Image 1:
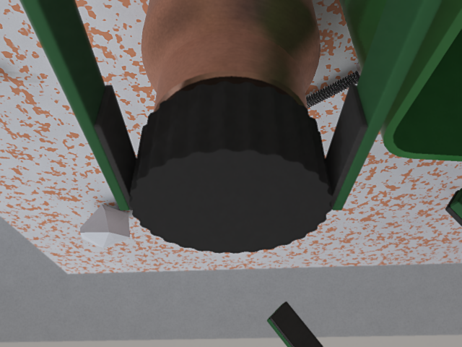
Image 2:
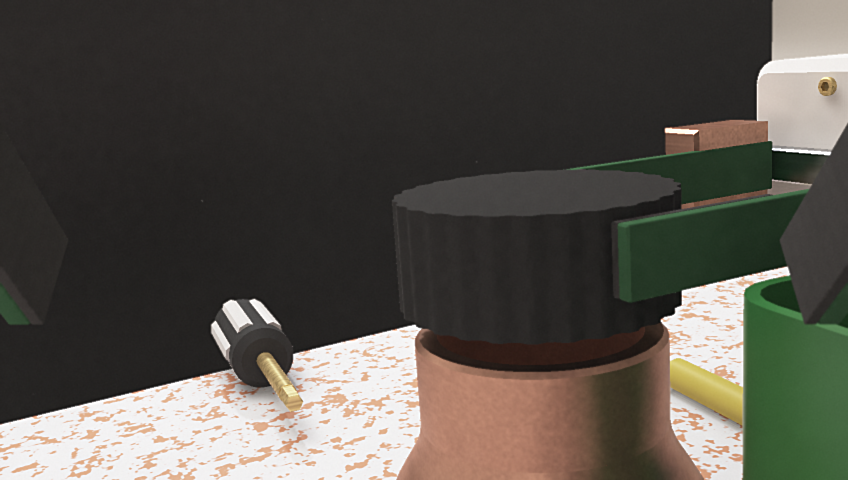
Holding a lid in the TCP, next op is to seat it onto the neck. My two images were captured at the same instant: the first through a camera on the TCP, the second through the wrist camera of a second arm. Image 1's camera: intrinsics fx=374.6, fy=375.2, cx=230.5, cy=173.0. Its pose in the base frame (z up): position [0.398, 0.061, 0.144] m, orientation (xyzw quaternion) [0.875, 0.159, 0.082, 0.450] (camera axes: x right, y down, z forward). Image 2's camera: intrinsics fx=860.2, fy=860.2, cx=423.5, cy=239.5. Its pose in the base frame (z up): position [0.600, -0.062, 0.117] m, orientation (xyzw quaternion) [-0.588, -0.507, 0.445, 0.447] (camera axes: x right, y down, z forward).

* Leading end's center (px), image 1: (230, 150)
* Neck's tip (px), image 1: (230, 135)
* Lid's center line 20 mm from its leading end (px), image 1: (230, 204)
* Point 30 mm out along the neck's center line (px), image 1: (230, 215)
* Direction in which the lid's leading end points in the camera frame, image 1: [0.00, -0.81, 0.58]
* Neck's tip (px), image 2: (539, 328)
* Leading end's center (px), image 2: (538, 298)
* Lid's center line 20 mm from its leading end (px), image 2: (534, 203)
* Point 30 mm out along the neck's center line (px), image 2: (532, 186)
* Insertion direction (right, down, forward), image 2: [0.07, 0.98, 0.20]
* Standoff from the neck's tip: 6.4 mm
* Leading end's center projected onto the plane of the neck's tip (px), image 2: (539, 328)
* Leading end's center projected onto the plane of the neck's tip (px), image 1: (230, 135)
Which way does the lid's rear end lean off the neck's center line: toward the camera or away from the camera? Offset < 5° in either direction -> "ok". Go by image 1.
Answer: ok
